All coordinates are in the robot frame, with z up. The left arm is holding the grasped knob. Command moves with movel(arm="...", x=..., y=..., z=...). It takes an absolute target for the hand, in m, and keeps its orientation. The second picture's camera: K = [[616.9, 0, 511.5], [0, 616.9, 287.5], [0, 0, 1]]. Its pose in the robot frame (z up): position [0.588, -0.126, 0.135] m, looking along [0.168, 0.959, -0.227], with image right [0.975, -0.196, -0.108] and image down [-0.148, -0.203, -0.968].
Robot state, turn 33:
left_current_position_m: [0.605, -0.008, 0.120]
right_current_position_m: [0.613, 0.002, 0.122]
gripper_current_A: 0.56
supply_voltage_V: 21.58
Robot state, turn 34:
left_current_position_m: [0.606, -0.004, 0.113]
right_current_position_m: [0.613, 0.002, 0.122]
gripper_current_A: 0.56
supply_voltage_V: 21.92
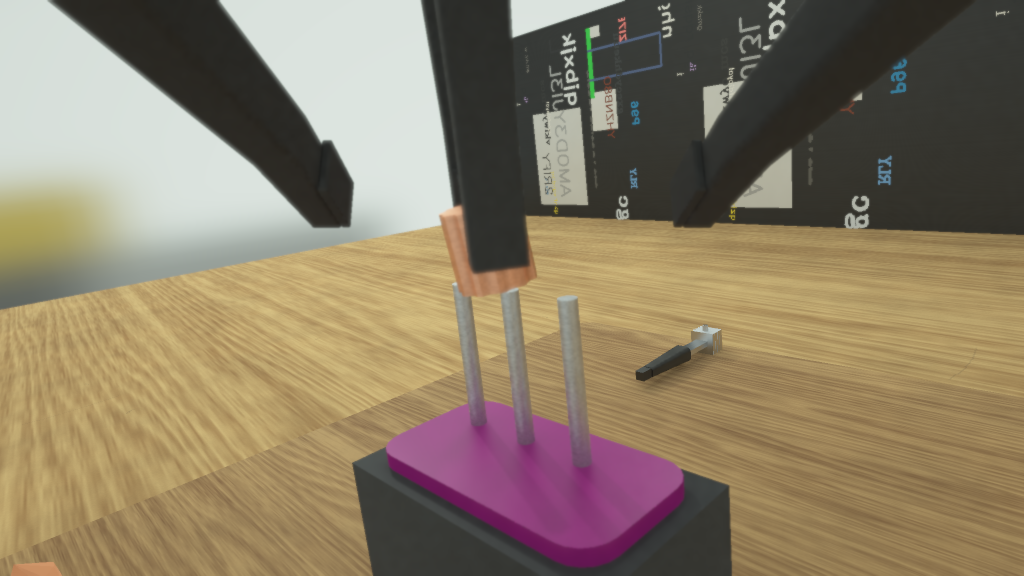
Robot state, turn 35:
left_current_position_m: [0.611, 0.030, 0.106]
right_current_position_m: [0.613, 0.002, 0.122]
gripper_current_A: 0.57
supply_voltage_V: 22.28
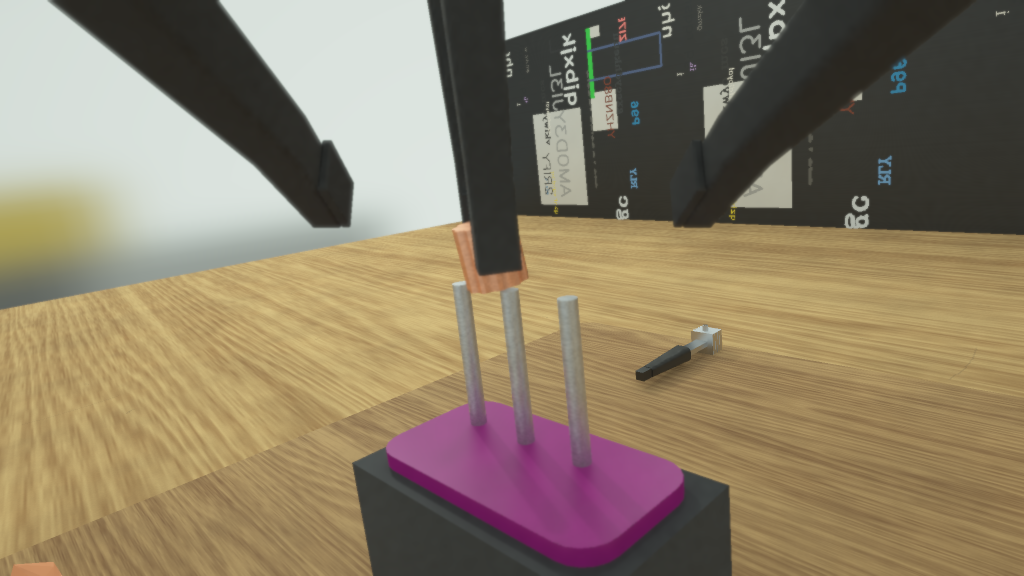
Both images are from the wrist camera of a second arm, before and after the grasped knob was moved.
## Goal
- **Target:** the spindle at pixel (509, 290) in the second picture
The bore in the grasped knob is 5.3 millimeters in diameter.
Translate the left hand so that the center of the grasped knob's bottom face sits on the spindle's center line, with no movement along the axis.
movel(arm="left", x=0.614, y=0.031, z=0.106)
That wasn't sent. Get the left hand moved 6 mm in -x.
movel(arm="left", x=0.605, y=0.030, z=0.106)
